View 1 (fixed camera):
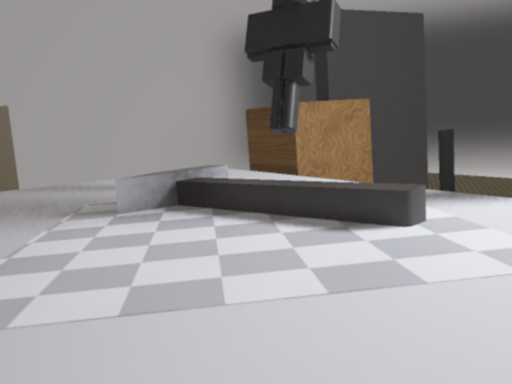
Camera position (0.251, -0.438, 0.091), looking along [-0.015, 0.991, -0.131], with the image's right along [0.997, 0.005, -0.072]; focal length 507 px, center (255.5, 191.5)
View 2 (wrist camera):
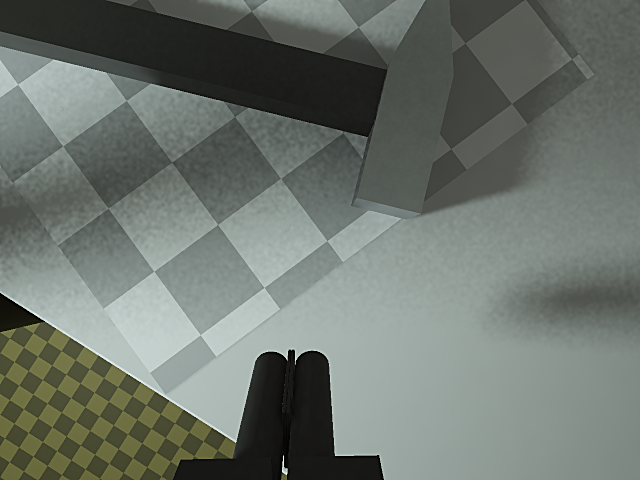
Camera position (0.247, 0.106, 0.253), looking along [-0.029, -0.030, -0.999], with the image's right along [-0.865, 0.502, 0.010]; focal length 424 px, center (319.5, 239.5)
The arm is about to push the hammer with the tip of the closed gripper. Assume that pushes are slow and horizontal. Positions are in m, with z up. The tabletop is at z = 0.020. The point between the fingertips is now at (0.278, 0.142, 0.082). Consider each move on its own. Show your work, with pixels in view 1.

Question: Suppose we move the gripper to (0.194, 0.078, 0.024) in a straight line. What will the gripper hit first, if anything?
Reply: Path of the gripper's tip: (282, 131) to (208, 194)
Height above the table: 0.062 m to 0.004 m
After 0.079 m, a finger hits the hammer at (222, 167).
Answer: The hammer

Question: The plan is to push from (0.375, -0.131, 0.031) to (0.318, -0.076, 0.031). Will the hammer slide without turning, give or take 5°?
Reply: Center of mass: (191, 187)
Path: (467, 209) to (356, 202)
The line of the push goes through the center of mass.
That leaves almost no lever to turn it.
Answer: Yes.

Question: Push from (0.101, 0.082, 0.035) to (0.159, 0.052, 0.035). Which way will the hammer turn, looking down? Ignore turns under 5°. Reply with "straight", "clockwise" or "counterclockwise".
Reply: Center of mass: (191, 187)
Path: (118, 190) to (168, 189)
Looking along the push, its line passes 0.013 m right of the center of mass.
Pushing on the right turns it counterclockwise.
Answer: counterclockwise

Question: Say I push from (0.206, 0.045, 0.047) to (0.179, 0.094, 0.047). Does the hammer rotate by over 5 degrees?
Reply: Center of mass: (191, 187)
Path: (215, 174) to (193, 171)
Looking along the push, its line passes 0.017 m right of the center of mass.
Pushing on the right turns it counterclockwise.
Answer: Yes

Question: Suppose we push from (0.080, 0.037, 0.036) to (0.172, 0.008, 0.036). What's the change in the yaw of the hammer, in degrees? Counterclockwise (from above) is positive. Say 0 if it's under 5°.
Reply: Center of mass: (191, 187)
Path: (82, 196) to (174, 193)
Looking along the push, its line passes 0.048 m right of the center of mass.
Pushing on the right turns it counterclockwise.
Answer: 47
